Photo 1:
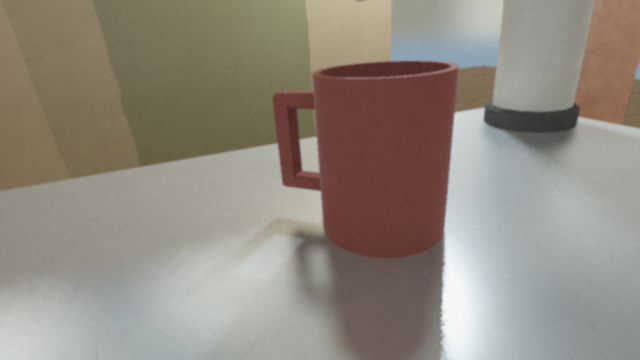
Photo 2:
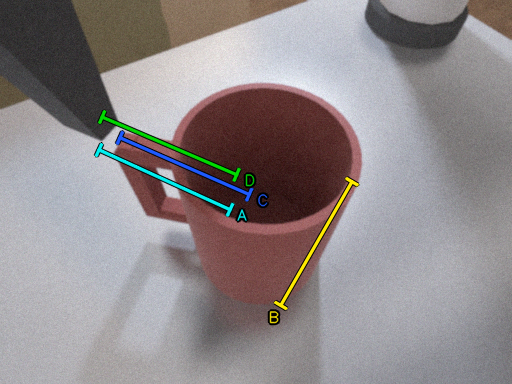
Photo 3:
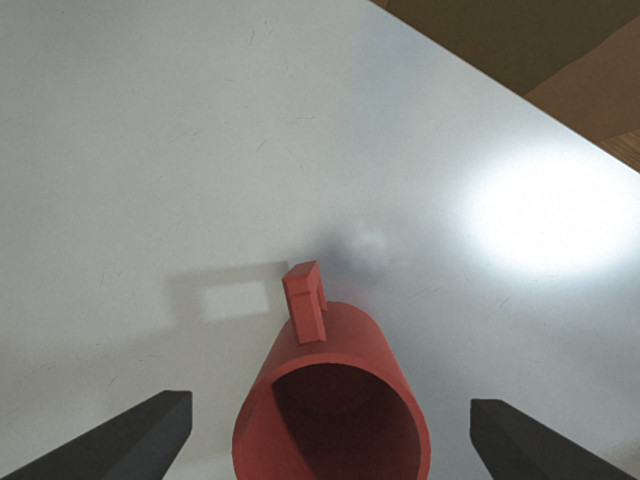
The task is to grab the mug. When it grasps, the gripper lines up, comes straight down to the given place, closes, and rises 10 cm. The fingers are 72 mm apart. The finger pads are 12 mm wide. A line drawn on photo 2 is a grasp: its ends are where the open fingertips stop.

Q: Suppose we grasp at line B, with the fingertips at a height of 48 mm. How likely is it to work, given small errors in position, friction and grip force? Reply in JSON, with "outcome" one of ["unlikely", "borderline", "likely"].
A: {"outcome": "unlikely"}
